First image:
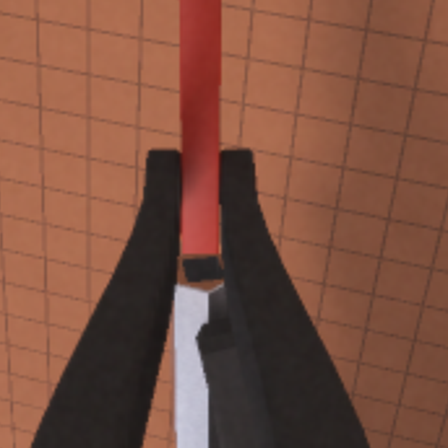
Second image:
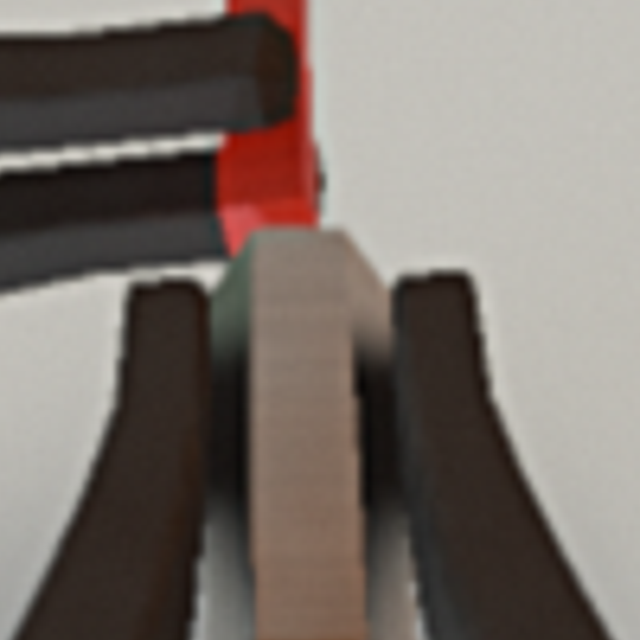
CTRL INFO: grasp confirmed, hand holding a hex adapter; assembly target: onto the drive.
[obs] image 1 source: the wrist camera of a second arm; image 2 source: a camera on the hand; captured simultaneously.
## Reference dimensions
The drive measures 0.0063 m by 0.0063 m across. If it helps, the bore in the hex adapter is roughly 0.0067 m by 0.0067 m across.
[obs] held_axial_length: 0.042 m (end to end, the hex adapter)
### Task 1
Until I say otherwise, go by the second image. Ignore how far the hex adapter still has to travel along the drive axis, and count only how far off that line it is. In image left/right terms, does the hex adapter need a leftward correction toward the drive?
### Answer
Yes
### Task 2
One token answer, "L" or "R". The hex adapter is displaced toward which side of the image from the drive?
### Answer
R
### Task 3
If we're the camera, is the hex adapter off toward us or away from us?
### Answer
toward us
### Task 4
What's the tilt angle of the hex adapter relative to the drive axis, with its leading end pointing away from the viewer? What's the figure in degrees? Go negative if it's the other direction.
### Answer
0.0
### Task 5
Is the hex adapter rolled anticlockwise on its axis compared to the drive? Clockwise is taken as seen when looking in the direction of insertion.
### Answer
no
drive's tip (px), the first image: (200, 242)
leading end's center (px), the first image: (202, 269)
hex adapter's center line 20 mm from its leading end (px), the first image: (202, 352)
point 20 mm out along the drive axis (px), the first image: (200, 329)
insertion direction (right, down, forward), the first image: [0.00, -0.85, -0.53]
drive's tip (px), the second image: (271, 237)
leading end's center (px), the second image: (299, 289)
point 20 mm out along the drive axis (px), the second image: (274, 410)
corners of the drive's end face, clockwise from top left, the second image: (220, 209), (306, 195), (321, 264), (237, 278)
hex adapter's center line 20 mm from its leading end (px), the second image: (305, 473)
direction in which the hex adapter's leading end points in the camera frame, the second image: [-0.03, -0.56, 0.83]
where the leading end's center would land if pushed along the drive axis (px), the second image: (297, 228)
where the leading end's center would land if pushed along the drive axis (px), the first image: (202, 235)
